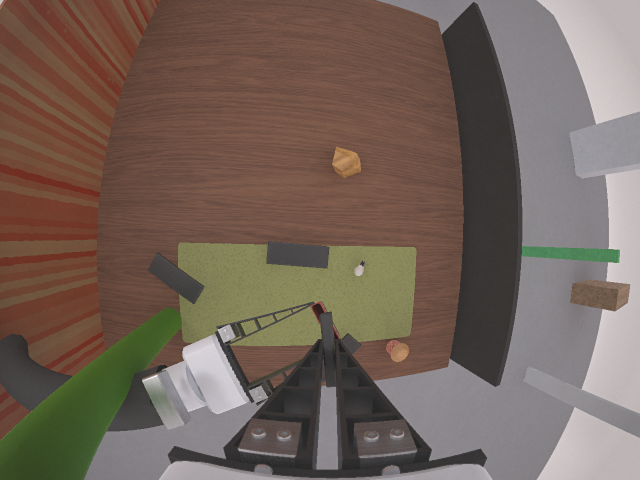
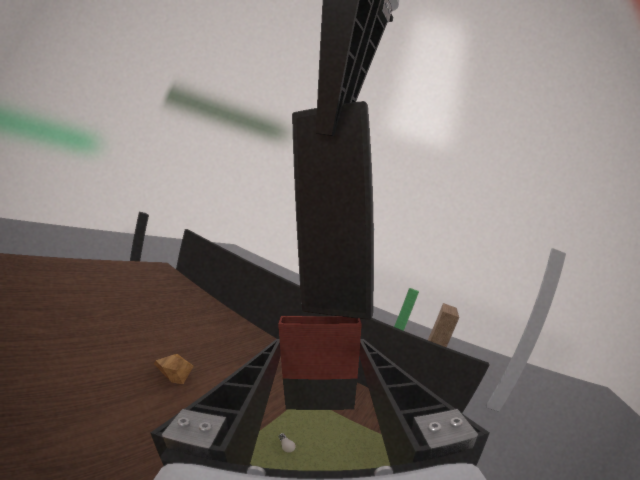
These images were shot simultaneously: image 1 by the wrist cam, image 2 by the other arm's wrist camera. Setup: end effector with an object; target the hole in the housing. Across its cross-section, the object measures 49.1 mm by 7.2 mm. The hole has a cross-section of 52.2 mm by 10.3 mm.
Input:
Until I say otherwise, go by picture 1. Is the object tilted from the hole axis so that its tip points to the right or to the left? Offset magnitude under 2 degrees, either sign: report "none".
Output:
none

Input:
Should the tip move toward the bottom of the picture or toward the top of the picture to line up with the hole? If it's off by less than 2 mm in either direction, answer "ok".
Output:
up

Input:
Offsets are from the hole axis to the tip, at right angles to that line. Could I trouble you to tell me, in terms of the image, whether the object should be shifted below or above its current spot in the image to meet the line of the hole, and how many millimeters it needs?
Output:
Above, 9.6 mm

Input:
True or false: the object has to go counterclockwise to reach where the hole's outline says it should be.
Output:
True.

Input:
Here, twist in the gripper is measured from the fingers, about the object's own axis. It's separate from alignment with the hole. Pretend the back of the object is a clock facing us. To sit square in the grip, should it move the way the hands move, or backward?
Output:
It should move the way the hands move, 6°.

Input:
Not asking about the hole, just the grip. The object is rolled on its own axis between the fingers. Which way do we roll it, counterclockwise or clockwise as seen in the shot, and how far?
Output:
Clockwise, 6°

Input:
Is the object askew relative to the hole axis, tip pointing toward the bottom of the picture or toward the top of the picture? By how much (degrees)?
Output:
down, 2 degrees

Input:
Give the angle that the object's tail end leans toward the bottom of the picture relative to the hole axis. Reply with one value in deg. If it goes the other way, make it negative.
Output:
-2

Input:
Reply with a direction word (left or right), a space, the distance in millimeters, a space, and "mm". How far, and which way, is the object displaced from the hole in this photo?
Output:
right 5.5 mm

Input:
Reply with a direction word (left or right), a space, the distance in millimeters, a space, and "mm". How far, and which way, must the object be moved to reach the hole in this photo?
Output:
left 5.5 mm
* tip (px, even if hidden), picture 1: (330, 333)
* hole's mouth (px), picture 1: (325, 324)
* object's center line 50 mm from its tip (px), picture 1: (330, 337)
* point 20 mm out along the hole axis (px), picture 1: (325, 326)
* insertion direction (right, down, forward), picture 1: [0.04, 0.22, 0.97]
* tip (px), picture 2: (336, 314)
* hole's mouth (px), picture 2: (320, 320)
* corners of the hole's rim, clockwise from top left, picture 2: (282, 316), (357, 316), (359, 323), (280, 323)
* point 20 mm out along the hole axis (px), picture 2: (320, 293)
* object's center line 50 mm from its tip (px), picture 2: (334, 240)
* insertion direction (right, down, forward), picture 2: [0.00, 0.99, 0.16]
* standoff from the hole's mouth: 4.3 mm
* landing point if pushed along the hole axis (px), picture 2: (336, 320)
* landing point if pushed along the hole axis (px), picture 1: (330, 332)
